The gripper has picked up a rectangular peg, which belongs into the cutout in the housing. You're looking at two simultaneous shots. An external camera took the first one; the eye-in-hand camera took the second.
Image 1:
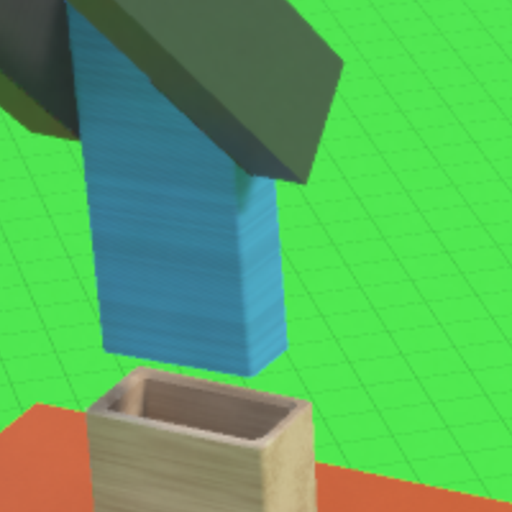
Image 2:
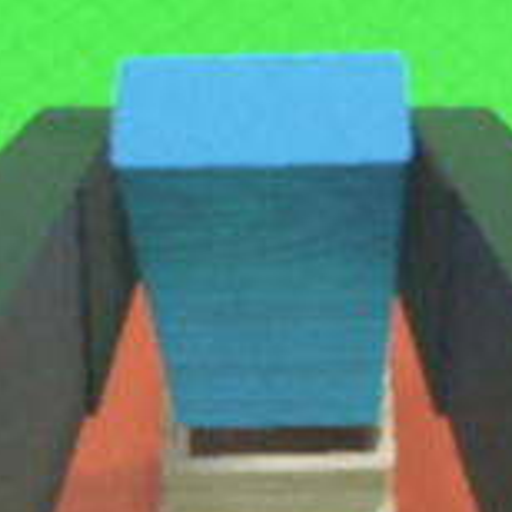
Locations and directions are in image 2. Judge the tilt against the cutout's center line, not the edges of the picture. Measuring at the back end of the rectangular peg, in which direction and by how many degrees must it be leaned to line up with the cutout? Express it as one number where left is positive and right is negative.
-2°
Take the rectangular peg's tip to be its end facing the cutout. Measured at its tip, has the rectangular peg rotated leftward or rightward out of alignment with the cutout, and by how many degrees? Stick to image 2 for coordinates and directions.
Rightward, 2°
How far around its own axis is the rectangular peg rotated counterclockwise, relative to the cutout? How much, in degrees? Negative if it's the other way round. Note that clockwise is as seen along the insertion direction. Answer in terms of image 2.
-1
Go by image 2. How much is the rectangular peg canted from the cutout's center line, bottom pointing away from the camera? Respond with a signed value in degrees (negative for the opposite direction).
-1
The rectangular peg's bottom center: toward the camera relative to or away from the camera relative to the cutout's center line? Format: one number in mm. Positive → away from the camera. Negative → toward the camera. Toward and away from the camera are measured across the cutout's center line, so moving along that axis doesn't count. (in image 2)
0.0
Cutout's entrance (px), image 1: (198, 405)
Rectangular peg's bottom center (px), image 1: (195, 348)
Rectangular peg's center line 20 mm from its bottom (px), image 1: (183, 222)
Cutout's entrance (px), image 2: (276, 411)
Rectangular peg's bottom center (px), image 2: (278, 383)
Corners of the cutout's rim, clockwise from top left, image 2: (180, 370), (371, 367), (376, 451), (178, 454)
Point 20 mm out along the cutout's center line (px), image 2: (278, 347)
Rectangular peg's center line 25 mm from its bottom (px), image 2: (271, 287)
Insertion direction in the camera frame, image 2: [0.00, 0.63, 0.78]
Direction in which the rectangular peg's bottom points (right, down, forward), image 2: [0.04, 0.64, 0.77]
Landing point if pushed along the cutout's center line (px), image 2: (277, 410)
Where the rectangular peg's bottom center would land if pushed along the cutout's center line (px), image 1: (199, 405)
